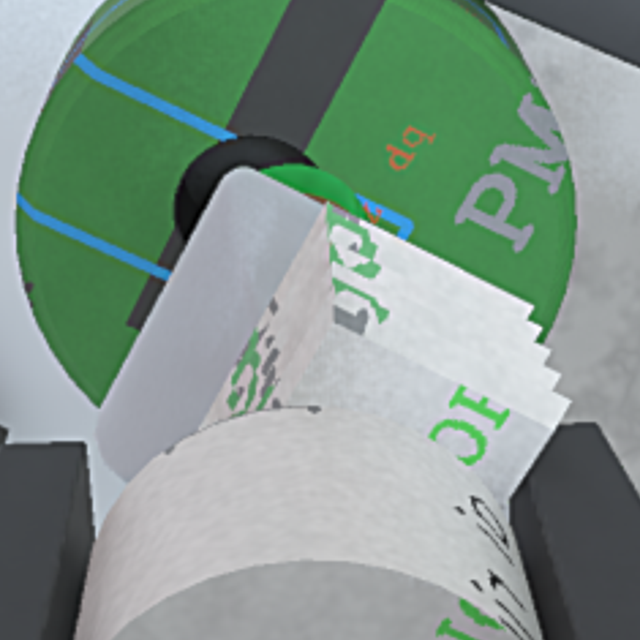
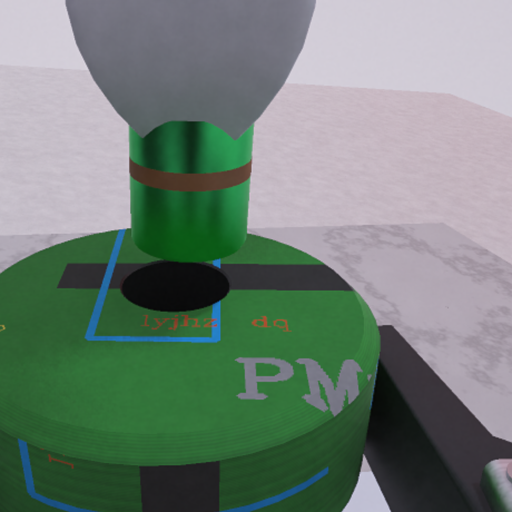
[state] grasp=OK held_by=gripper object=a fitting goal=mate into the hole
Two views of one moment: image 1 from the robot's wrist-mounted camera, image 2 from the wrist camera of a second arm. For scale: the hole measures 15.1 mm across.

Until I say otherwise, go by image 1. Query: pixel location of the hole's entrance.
(252, 212)
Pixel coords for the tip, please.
(291, 239)
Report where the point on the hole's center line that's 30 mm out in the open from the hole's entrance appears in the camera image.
(249, 342)
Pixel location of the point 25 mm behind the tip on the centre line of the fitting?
(295, 344)
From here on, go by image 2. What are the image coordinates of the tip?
(188, 238)
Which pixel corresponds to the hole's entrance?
(175, 283)
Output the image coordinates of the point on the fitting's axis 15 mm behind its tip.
(191, 122)
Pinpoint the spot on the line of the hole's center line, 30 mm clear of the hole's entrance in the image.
(170, 59)
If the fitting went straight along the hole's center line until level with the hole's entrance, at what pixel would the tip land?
(189, 294)
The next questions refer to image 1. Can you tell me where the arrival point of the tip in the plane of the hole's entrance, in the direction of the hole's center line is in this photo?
(290, 208)
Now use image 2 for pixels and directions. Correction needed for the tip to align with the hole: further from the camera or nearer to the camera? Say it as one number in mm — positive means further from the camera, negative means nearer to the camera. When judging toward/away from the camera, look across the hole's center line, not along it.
3
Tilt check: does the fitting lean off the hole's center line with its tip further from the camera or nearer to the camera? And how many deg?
1 deg nearer
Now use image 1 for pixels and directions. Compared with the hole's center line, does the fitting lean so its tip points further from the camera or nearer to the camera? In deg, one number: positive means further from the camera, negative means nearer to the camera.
2
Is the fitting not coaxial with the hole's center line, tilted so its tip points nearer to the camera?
no
